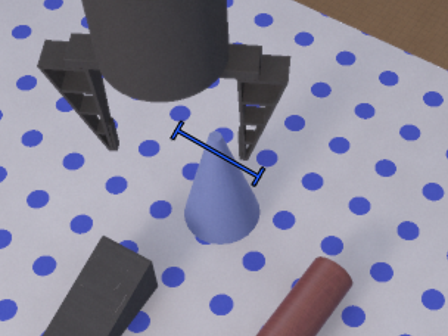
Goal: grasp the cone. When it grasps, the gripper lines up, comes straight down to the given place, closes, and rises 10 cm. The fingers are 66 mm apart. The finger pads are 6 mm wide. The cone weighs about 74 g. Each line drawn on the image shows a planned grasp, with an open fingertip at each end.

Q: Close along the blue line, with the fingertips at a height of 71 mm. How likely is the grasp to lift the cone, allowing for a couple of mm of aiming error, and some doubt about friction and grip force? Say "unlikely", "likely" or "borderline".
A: likely
